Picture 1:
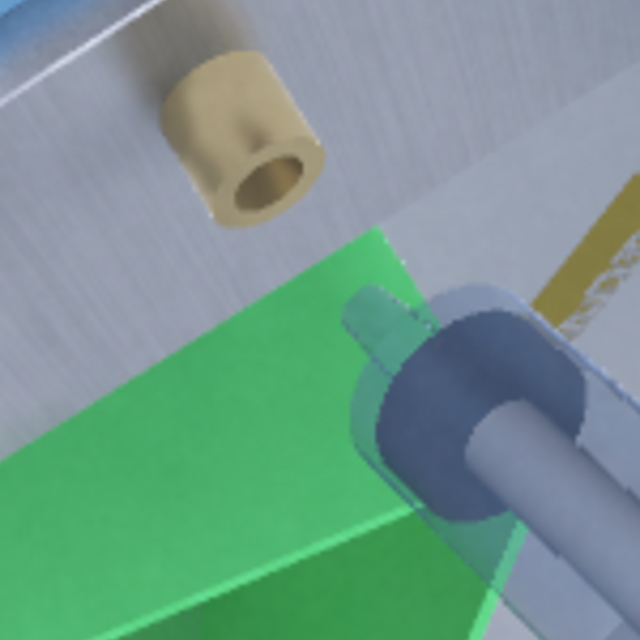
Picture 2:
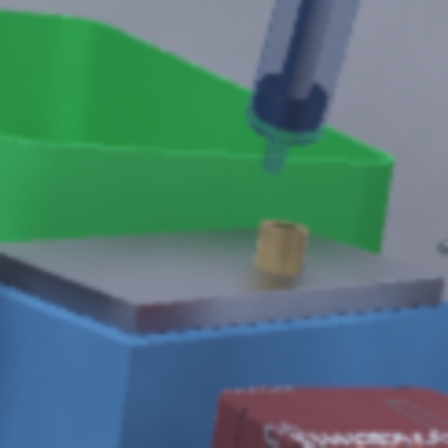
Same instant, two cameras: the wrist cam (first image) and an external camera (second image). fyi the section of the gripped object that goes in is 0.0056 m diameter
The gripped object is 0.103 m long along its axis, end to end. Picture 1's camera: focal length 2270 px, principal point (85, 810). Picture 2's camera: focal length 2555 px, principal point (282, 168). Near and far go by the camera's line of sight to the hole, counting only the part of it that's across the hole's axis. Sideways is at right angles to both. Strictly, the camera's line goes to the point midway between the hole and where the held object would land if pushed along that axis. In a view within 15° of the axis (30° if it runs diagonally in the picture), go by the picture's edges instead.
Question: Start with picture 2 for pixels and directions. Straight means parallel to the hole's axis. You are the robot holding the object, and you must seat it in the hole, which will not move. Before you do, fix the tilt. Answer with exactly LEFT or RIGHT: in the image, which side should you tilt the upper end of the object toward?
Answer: LEFT
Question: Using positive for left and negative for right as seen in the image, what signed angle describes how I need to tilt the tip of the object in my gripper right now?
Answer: -6°
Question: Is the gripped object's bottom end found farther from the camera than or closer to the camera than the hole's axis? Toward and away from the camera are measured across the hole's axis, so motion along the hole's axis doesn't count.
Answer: farther
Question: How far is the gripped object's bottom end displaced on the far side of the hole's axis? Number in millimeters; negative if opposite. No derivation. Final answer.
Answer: 2.0
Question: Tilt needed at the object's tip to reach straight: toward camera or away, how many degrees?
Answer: Toward, 20°
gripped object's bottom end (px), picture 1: (364, 308)
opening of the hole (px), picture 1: (268, 184)
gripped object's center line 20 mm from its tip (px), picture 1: (501, 437)
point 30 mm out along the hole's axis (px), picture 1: (444, 469)
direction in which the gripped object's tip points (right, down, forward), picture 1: [-0.46, -0.64, 0.62]
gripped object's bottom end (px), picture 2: (271, 168)
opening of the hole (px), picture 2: (284, 226)
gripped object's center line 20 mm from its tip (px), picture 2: (293, 91)
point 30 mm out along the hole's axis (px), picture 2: (302, 93)
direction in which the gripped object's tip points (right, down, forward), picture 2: [-0.23, 0.84, 0.49]
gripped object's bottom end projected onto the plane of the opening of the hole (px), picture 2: (264, 221)
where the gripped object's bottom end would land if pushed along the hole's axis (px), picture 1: (296, 199)
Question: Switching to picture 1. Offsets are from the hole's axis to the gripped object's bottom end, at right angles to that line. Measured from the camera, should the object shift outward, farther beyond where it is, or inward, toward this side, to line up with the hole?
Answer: Inward
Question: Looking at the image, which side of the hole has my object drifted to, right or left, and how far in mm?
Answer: Right, 1.3 mm
